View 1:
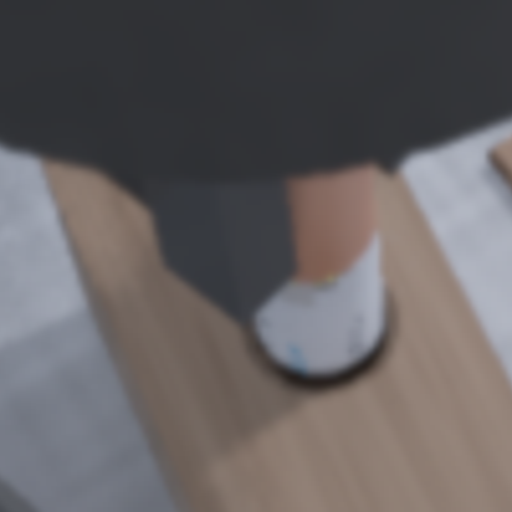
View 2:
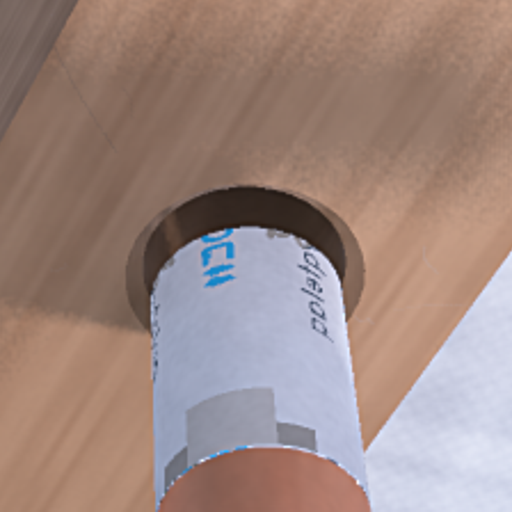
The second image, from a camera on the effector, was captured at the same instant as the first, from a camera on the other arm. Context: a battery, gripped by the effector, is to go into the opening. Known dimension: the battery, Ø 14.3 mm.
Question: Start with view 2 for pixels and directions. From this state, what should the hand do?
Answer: It's lined up and straight, so push it straight in.
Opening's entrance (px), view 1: (320, 324)
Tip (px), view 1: (320, 316)
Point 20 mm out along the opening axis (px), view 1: (309, 242)
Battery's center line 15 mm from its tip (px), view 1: (312, 255)
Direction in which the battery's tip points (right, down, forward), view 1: [0.00, 0.45, 0.89]
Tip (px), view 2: (246, 298)
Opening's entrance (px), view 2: (244, 278)
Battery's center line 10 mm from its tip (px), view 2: (253, 393)
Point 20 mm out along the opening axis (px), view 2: (258, 475)
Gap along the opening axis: 2.2 mm
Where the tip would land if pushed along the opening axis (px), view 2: (244, 279)
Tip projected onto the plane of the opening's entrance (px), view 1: (321, 325)
